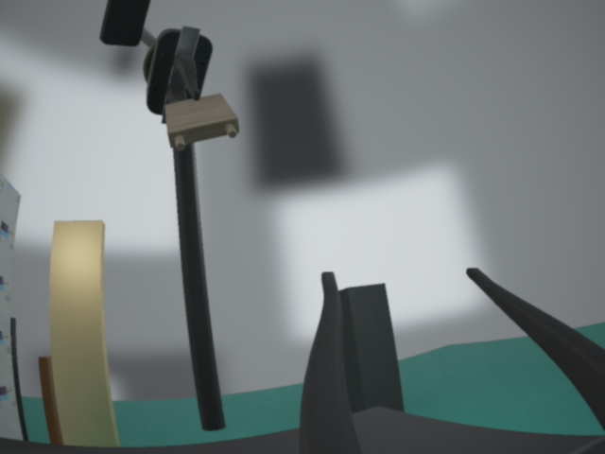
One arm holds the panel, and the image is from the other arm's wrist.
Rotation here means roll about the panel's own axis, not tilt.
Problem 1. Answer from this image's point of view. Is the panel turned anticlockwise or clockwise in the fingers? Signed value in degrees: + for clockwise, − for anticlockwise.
-22

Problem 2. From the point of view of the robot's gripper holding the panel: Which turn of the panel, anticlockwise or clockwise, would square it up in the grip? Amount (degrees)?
22° anticlockwise
